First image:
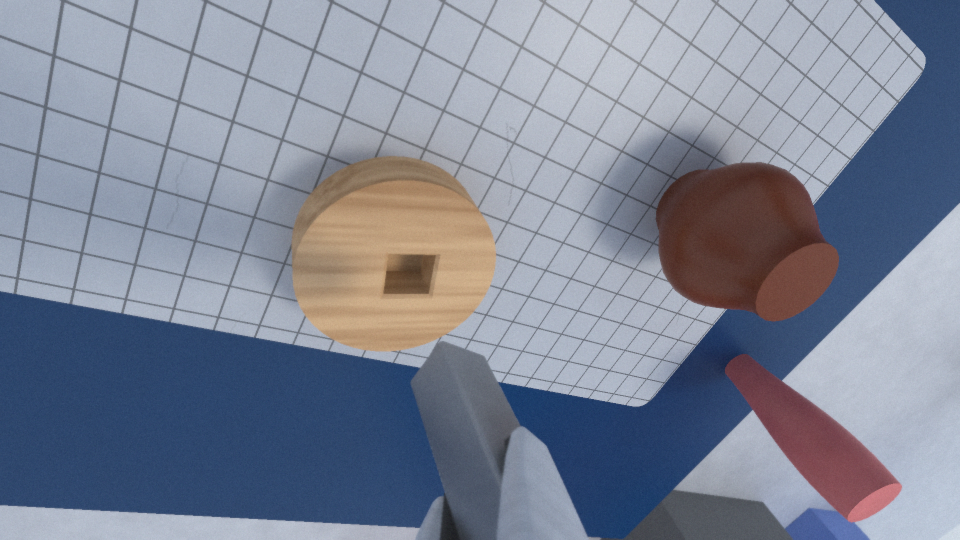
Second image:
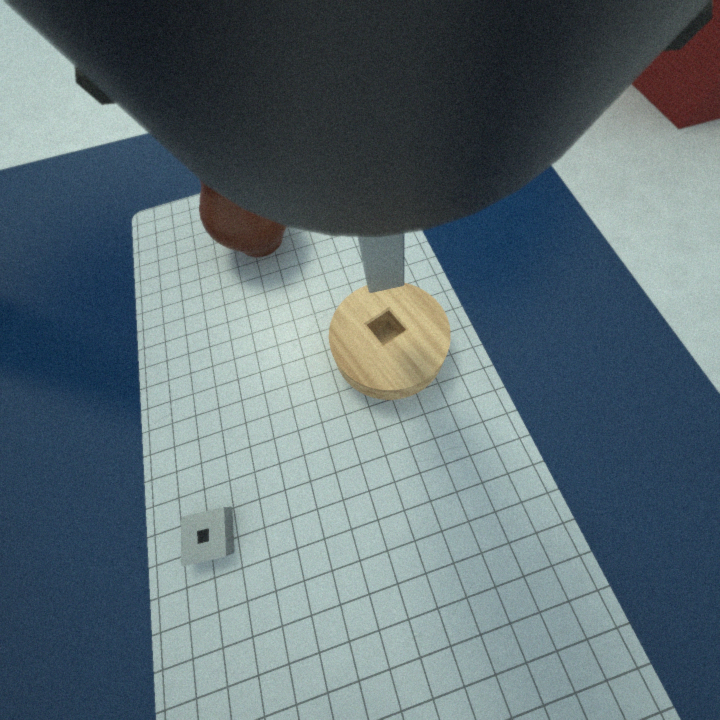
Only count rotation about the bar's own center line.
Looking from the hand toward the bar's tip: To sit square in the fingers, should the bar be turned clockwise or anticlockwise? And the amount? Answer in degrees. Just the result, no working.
9° clockwise

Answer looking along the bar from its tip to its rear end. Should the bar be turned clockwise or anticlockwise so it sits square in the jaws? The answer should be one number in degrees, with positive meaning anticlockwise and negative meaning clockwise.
9

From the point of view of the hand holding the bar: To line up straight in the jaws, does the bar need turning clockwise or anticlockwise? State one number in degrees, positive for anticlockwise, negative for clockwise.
-9

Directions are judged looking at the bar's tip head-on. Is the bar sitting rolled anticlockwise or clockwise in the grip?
clockwise
